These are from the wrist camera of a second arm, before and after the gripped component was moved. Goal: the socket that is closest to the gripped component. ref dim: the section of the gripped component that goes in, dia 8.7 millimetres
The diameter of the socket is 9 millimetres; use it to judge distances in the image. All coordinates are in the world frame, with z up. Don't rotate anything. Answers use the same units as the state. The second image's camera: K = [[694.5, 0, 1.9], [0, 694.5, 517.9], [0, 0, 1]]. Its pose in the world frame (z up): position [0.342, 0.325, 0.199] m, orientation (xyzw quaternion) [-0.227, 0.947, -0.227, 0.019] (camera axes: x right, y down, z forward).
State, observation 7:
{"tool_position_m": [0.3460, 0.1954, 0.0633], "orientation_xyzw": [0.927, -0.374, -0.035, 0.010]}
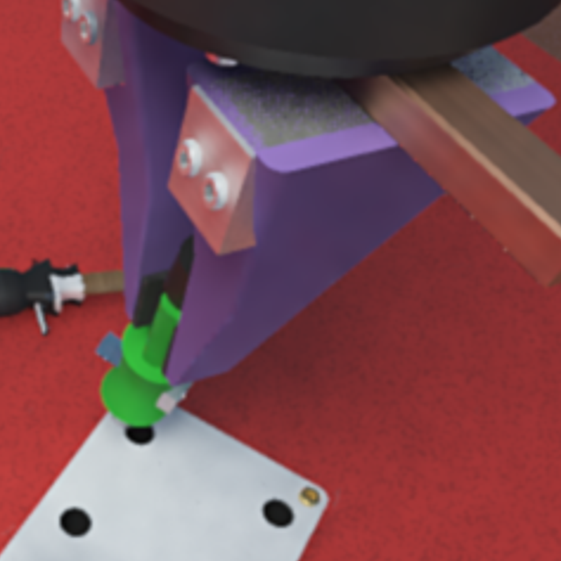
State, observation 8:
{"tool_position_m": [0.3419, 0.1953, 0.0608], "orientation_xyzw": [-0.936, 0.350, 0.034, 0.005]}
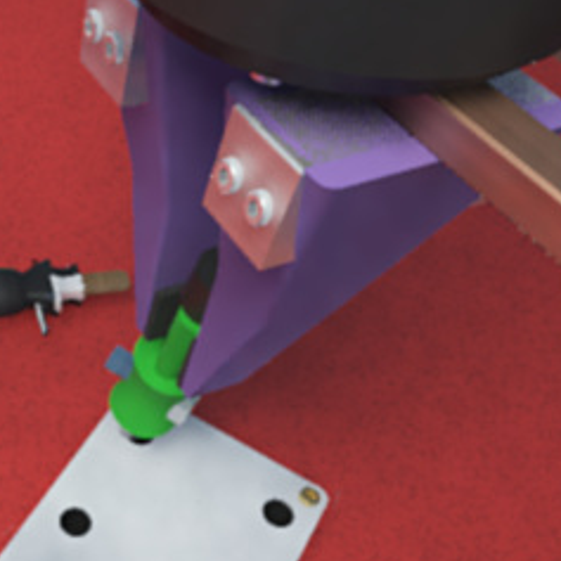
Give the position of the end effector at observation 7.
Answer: [0.3460, 0.1954, 0.0633]

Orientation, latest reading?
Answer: [-0.936, 0.350, 0.034, 0.005]
